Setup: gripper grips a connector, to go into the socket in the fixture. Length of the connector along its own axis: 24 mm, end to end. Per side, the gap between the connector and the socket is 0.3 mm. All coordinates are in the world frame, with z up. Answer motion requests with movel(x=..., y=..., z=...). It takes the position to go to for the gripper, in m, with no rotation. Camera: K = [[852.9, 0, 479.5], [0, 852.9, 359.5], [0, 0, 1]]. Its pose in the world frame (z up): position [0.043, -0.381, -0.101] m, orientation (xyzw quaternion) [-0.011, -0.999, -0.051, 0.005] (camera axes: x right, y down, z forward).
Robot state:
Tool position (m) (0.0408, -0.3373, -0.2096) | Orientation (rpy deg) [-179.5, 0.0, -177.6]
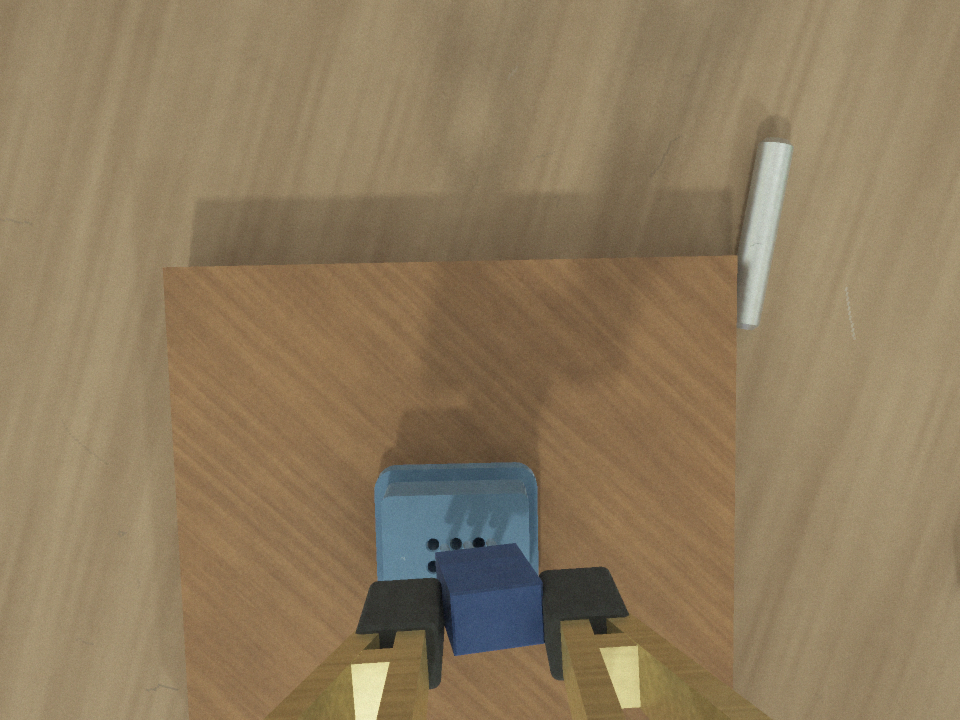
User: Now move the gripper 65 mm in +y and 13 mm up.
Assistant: movel(x=0.0408, y=-0.2723, z=-0.1966)
